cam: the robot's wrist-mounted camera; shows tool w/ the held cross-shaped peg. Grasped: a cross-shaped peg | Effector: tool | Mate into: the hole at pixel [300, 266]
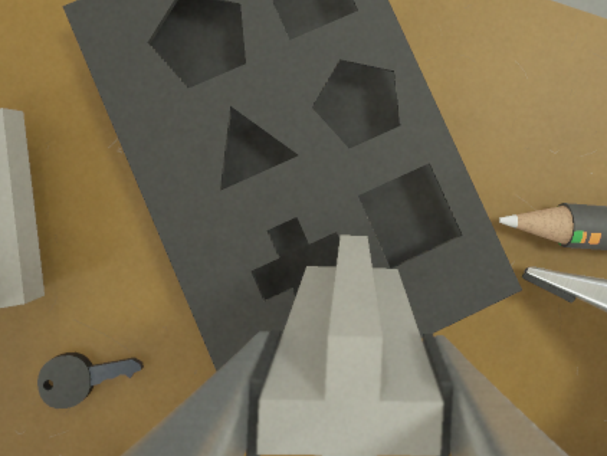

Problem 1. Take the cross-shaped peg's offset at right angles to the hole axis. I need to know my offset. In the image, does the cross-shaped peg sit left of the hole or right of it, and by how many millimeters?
Right of it, 18.9 mm
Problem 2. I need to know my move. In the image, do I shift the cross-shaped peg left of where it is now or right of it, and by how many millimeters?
Left of it, 18.9 mm
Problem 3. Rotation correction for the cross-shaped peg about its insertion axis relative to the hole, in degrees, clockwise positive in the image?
-26.9
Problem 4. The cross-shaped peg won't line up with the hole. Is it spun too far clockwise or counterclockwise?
It's spun 26.9° too far clockwise.
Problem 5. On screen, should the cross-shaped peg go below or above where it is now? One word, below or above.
above
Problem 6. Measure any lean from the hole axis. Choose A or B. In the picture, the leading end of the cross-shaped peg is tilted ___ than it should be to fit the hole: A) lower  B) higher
B
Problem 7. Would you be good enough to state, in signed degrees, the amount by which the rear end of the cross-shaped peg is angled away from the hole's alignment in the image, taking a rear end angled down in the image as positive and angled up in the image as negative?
+3.9°
